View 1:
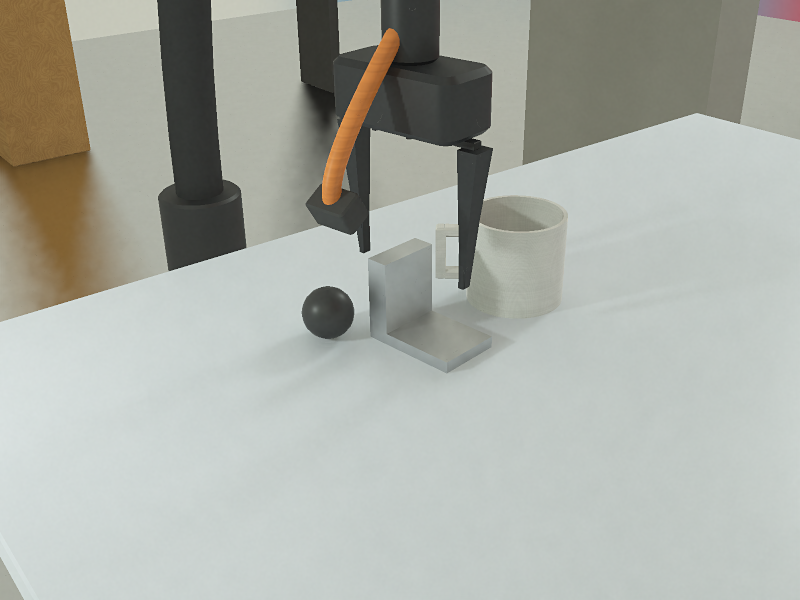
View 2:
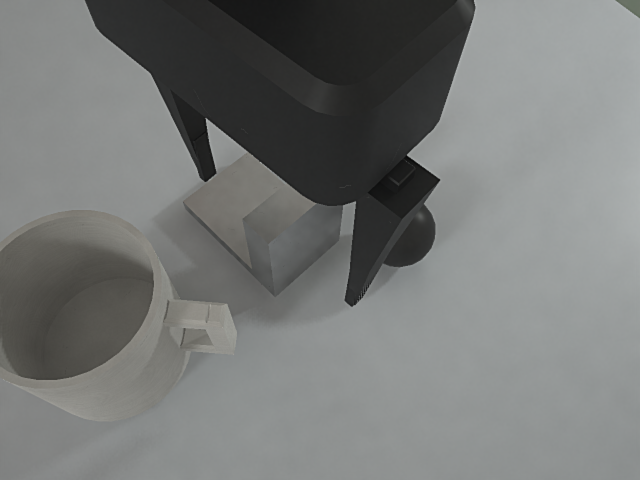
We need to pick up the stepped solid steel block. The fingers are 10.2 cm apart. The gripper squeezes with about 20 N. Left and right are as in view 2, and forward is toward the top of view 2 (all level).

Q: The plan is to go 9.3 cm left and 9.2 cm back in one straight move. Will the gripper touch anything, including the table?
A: Yes.
